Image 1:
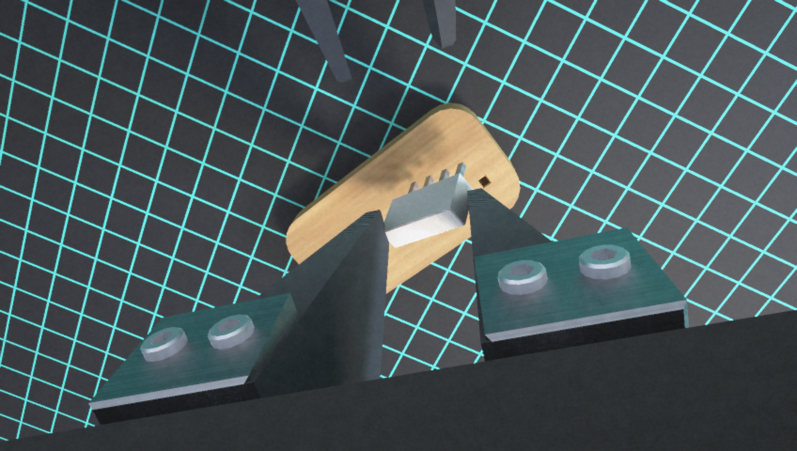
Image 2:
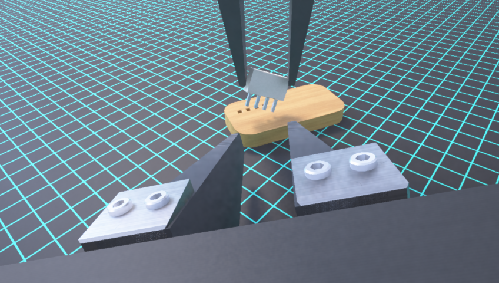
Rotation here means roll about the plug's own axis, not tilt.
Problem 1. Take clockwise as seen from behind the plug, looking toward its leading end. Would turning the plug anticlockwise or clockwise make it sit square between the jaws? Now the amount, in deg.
clockwise, 24°
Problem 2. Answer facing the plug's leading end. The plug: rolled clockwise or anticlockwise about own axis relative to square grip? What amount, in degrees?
clockwise, 24°
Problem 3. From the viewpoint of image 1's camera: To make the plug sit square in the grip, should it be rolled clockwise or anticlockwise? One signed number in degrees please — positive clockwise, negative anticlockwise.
+24
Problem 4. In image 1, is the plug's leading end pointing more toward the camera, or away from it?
away
